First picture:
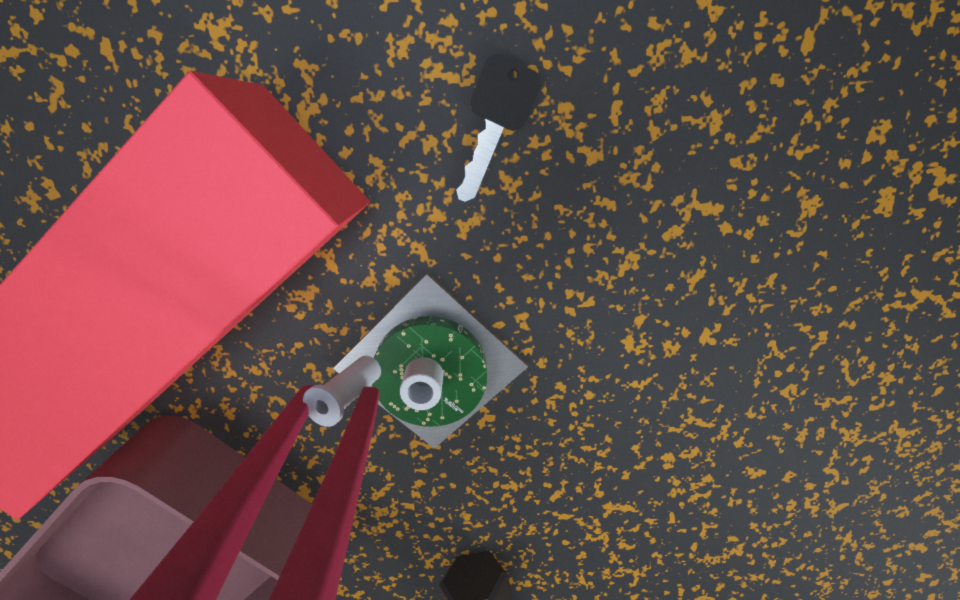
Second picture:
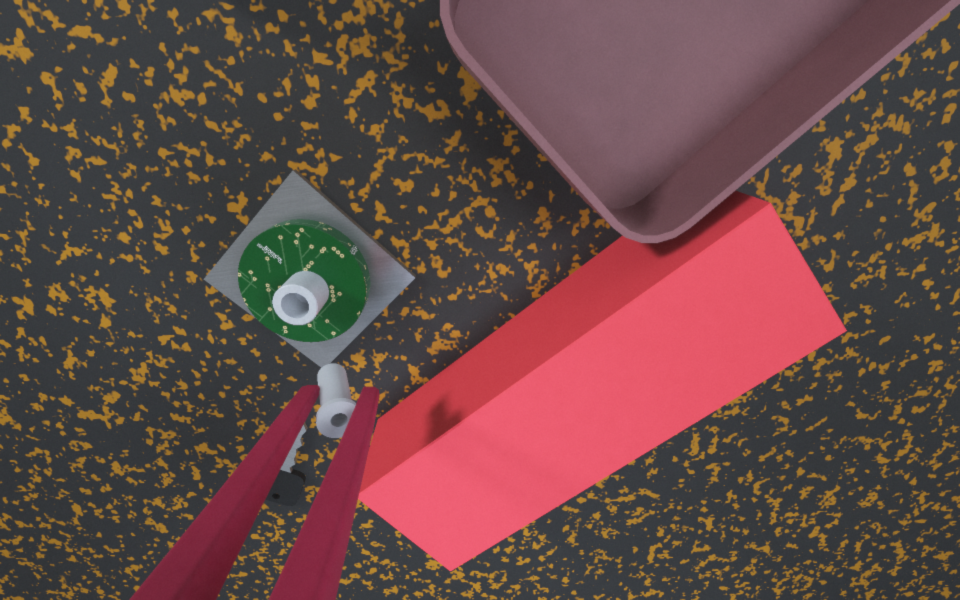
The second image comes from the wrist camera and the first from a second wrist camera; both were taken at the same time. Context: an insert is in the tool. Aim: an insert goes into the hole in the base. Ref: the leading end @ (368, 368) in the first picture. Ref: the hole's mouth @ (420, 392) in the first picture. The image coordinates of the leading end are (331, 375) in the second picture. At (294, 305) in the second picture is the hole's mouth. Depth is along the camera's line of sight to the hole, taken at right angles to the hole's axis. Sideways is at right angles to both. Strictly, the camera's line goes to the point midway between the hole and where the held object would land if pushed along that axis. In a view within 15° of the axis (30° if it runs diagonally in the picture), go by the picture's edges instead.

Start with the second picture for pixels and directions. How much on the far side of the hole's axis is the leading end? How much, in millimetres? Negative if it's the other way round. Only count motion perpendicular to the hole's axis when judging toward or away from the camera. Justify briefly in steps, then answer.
The second picture: leading end at (331, 375), hole at (294, 305)
The first picture: leading end at (368, 368), hole at (420, 392)
Let g be the gap along the axis, d the offset away from the second picture's camera, and s the offset to the right in the second picture
s ≈ 24.6 mm
In the second picture it looks 11.8 mm out along the axis: 0.52 g + 0.85 d - 0.11 s = 11.8
In the first picture it looks -5.2 mm out along the axis: 0.53 g - 0.78 d - 0.34 s = -5.2
Solving: g = 16.4 mm, d = 7.1 mm
Answer: +7.1

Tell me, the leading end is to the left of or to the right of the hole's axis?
right

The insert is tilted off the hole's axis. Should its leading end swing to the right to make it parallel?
yes
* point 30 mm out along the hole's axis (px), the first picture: (411, 439)
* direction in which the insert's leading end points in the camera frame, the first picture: [0.33, -0.32, 0.89]
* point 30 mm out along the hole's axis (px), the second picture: (261, 344)
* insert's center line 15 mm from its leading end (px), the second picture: (335, 398)
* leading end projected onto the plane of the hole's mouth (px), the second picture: (343, 352)
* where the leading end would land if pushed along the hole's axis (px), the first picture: (377, 347)

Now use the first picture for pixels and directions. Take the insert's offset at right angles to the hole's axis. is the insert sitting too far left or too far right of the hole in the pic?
too far left

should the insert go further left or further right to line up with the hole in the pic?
further right
